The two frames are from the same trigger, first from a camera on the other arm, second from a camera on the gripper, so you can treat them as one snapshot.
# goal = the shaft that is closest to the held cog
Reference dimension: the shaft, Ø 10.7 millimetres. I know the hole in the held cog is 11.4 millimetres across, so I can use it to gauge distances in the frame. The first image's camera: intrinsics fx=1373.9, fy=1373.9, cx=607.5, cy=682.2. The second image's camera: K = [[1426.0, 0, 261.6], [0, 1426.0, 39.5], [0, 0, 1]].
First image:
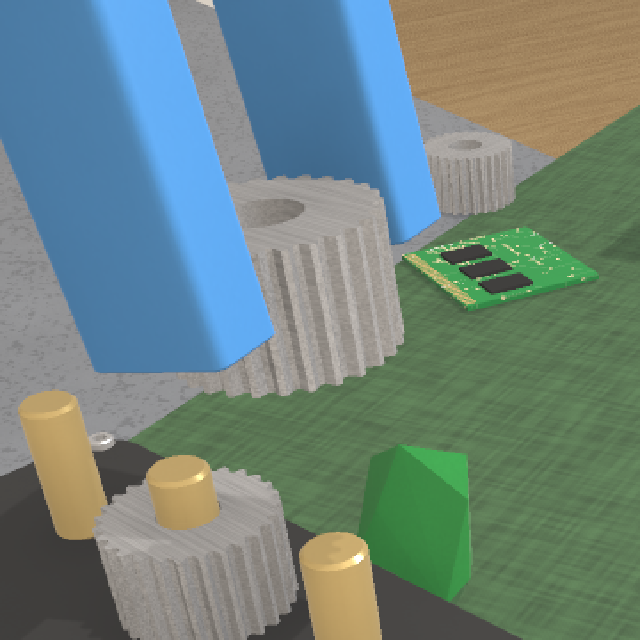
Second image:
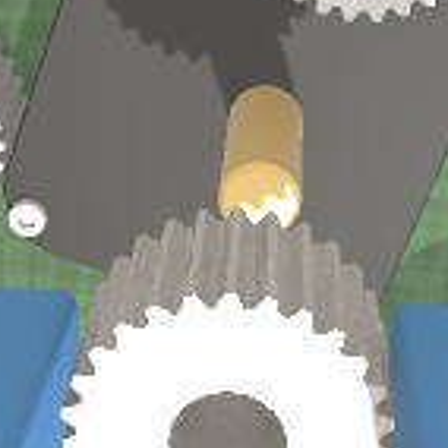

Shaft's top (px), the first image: (332, 547)
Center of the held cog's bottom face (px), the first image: (289, 347)
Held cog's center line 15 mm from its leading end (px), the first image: (267, 240)
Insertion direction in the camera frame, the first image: [0.02, 0.78, 0.62]
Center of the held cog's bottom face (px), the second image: (235, 342)
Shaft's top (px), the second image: (259, 202)
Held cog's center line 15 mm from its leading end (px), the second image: (229, 422)
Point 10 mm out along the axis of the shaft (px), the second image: (256, 239)
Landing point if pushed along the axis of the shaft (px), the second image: (249, 199)
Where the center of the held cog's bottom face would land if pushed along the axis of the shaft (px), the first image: (326, 551)
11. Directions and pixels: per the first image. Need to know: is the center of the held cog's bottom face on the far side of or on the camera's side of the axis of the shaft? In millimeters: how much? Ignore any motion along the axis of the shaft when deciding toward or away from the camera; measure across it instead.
Camera's side, 1 mm
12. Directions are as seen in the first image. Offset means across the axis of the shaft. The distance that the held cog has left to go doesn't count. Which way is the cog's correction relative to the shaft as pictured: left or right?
Right
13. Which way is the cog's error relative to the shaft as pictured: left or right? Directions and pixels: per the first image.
Left
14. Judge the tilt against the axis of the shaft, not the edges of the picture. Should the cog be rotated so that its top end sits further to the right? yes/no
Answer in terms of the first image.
yes
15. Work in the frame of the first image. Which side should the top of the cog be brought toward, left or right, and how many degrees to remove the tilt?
Right, 2°
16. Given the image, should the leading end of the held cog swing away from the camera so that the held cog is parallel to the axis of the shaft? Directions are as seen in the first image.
Yes
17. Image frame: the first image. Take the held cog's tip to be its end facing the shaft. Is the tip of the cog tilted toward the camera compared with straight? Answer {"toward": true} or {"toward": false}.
{"toward": true}
